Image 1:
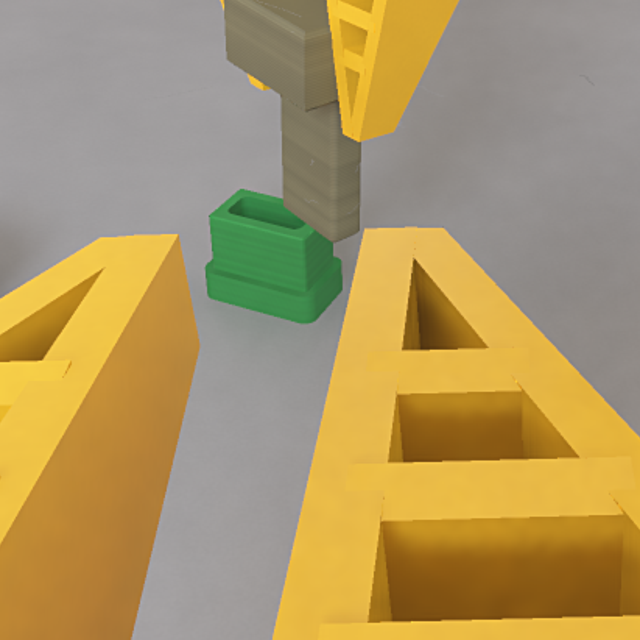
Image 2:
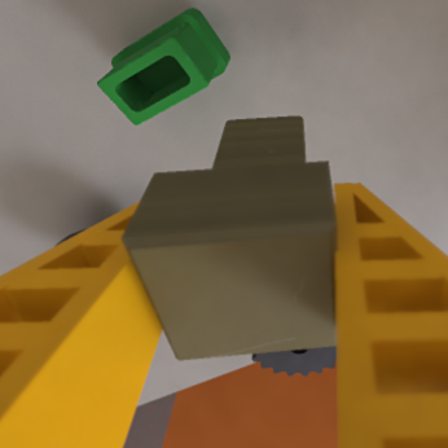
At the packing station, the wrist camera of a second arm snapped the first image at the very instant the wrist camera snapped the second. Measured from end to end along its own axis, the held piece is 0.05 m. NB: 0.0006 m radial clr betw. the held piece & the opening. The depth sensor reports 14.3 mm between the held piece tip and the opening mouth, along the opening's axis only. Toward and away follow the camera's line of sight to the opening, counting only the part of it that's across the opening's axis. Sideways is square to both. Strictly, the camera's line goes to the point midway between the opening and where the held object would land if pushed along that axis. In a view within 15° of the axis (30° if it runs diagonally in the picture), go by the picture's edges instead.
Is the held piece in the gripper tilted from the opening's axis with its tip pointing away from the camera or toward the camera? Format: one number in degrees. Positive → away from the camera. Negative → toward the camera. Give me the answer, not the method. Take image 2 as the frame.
2
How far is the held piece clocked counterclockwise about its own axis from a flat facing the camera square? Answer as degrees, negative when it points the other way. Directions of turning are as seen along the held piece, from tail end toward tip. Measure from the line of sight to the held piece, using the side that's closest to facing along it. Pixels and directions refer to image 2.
13
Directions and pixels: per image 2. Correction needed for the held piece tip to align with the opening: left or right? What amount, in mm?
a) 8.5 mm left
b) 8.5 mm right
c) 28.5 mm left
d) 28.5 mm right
c
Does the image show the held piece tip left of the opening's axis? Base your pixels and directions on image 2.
No
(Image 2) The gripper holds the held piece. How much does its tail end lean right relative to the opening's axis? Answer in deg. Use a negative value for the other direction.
2
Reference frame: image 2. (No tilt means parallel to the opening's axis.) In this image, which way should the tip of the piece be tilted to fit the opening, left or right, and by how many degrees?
Right, 2 degrees
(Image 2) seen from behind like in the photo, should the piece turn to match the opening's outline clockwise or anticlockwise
anticlockwise
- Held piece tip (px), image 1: [320, 221]
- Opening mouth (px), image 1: [270, 212]
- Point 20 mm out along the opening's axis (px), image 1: [266, 136]
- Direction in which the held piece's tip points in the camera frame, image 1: [-0.07, 0.85, 0.53]
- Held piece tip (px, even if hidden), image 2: [266, 129]
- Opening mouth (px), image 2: [152, 84]
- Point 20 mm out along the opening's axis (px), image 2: [122, 120]
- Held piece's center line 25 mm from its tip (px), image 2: [258, 192]
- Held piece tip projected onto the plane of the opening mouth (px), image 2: [271, 104]
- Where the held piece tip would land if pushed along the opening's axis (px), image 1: [323, 278]
